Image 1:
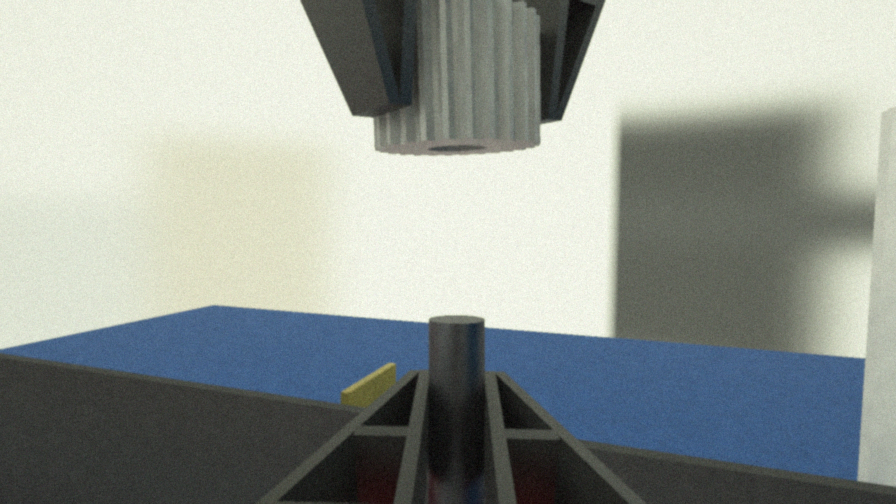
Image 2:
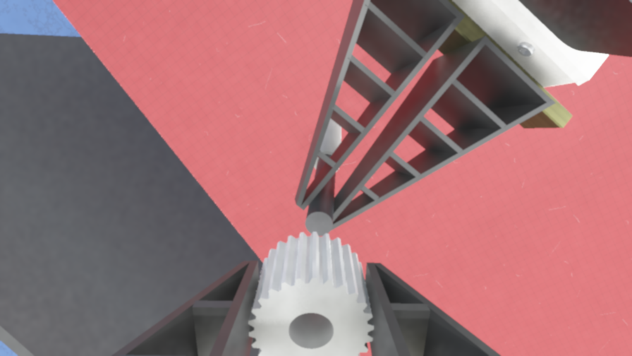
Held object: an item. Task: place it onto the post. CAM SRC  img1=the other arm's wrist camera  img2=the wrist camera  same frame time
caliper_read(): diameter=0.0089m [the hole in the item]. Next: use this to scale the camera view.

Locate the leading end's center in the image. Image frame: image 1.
(457, 148)

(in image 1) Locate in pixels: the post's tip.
(456, 319)

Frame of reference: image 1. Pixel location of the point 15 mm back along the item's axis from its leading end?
(454, 45)

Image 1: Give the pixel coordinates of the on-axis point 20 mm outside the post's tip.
(457, 187)

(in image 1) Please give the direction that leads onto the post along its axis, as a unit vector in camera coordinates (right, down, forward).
[0.00, 1.00, 0.02]

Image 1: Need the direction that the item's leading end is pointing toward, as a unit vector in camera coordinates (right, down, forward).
[0.03, 0.99, 0.10]

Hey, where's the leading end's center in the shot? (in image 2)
(312, 276)

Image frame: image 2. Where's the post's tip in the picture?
(318, 224)

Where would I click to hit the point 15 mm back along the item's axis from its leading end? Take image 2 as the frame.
(311, 320)

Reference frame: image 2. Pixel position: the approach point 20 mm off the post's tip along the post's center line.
(313, 262)

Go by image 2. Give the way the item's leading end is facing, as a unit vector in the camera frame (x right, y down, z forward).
[0.00, -0.34, 0.94]

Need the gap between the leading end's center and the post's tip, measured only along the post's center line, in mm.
26 mm

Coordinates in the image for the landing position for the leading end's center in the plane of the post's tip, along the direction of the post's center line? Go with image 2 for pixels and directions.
(318, 224)

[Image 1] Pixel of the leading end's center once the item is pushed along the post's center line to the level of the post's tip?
(456, 319)

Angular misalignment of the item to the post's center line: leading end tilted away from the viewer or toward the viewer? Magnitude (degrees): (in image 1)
away, 5 degrees

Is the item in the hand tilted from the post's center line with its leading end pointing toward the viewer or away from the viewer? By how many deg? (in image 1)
away, 5 degrees

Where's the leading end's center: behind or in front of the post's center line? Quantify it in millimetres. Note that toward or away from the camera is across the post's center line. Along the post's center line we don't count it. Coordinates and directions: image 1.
0 mm

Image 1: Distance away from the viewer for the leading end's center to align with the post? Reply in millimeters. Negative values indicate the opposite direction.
0

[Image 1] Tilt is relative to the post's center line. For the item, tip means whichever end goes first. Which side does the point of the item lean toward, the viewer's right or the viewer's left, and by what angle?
The viewer's right, 2°

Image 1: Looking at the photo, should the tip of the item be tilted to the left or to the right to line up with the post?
To the left.

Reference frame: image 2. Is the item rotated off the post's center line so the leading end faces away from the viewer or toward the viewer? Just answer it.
away

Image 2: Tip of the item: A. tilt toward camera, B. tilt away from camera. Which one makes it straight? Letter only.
A
